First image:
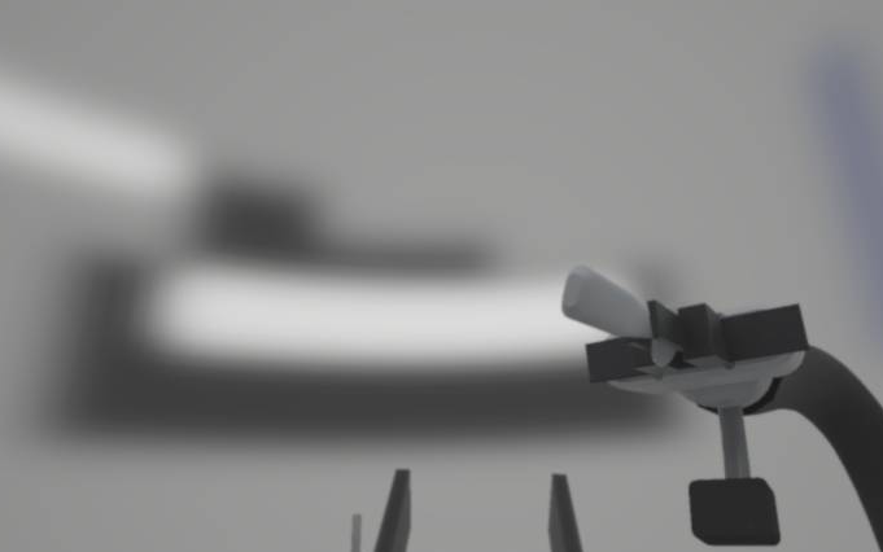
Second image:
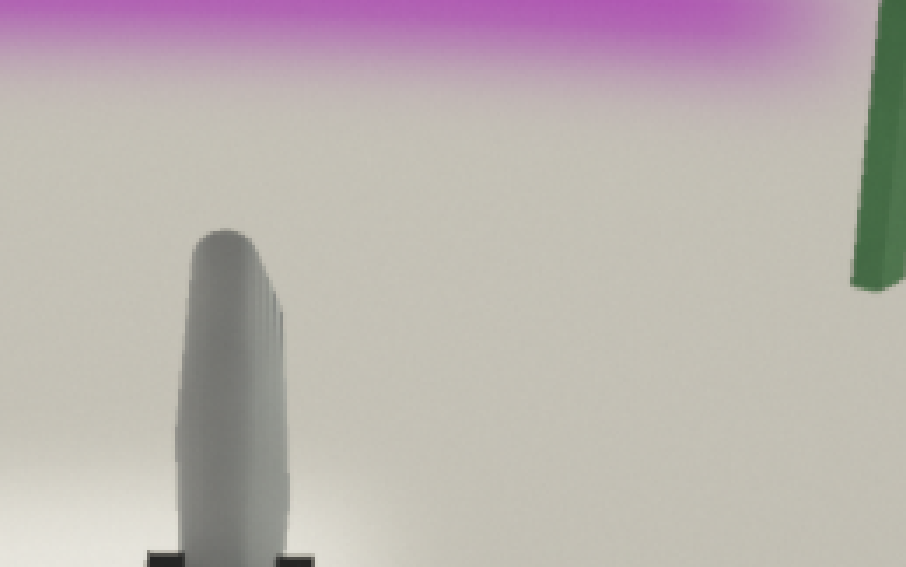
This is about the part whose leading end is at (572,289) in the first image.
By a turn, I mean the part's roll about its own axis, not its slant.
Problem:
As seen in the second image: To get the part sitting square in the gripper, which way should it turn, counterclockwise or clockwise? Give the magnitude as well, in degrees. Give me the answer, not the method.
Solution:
clockwise, 23.2°
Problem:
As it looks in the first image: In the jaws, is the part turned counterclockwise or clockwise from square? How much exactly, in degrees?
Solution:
clockwise, 23.2°
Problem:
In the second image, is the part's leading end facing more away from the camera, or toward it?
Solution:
away
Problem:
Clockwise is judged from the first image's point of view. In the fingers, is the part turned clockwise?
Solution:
yes
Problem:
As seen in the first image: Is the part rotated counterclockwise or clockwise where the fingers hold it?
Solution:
clockwise
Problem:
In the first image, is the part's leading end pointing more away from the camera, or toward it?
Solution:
toward
